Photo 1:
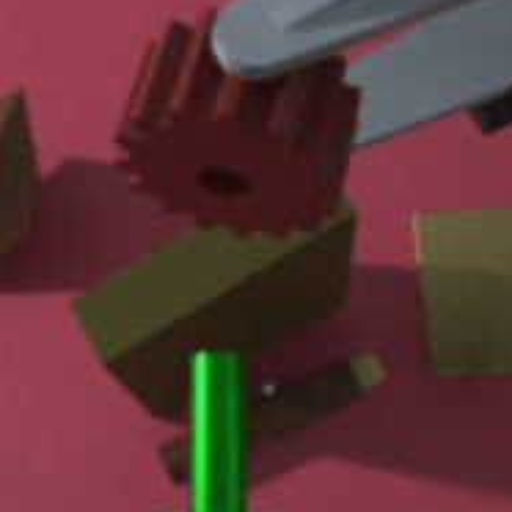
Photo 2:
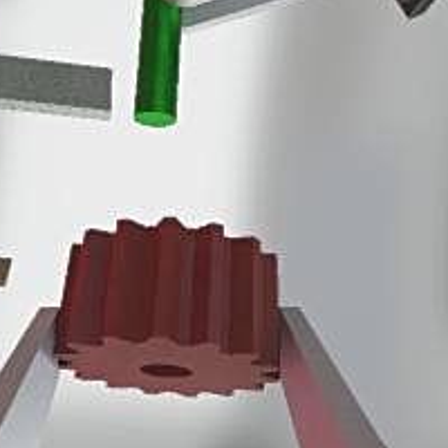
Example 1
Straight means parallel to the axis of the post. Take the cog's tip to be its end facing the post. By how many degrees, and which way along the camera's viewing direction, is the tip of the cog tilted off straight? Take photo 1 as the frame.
2° toward the camera
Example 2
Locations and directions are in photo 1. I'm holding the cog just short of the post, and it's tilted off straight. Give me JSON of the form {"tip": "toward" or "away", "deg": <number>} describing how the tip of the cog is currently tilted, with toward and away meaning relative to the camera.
{"tip": "toward", "deg": 2}
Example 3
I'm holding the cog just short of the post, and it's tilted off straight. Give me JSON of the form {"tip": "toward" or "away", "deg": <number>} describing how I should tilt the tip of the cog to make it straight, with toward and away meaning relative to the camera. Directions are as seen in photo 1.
{"tip": "away", "deg": 2}
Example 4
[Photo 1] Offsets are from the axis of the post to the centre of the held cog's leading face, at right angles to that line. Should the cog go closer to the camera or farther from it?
Farther
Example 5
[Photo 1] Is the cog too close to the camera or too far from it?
Too close
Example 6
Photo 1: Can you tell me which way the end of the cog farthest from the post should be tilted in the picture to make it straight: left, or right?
Left
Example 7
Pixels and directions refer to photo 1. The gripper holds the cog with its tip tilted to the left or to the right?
The tip is tilted to the left.
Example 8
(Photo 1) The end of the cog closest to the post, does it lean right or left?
It leans left.
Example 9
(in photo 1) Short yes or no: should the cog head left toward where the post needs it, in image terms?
Yes
